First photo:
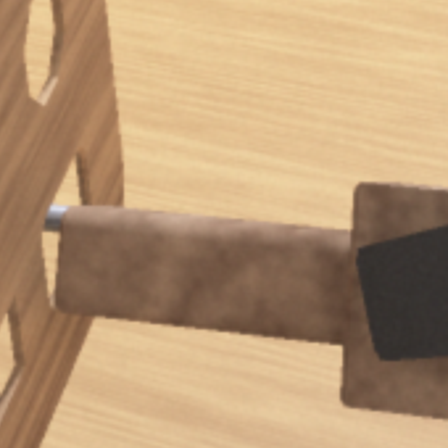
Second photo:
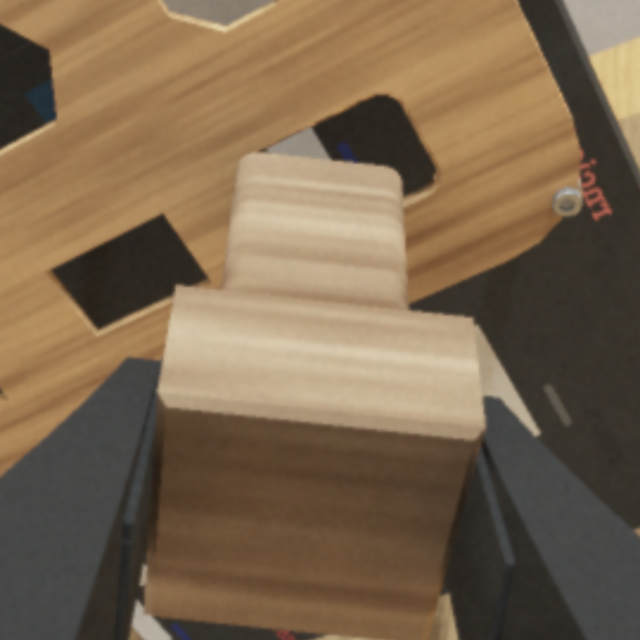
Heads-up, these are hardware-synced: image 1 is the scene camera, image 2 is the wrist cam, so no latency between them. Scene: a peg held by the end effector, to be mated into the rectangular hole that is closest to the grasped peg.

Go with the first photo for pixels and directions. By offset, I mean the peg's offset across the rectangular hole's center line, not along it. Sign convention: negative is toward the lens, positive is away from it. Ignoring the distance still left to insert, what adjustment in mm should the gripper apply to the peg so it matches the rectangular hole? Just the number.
3.4

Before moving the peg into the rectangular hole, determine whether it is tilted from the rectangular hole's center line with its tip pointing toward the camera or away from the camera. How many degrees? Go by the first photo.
0°

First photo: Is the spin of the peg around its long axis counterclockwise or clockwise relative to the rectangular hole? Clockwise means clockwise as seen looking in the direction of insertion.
clockwise
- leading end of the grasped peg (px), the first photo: [76, 257]
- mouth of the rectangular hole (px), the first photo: [68, 227]
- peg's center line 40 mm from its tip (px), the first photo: [320, 283]
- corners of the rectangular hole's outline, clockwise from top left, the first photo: [83, 142], [92, 225], [53, 314], [41, 229]
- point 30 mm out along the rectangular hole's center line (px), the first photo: [246, 245]
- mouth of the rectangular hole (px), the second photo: [343, 173]
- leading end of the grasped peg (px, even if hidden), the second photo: [314, 208]
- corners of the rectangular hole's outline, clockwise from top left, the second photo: [242, 162], [391, 88], [444, 184], [300, 251]
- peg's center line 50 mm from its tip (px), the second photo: [306, 427]
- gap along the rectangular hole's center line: 2.9 mm
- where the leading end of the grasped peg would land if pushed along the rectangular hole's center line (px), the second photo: [314, 198]
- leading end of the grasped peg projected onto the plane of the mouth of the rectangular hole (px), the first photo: [59, 255]

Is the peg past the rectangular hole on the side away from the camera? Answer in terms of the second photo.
Yes

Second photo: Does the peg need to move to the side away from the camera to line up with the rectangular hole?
No
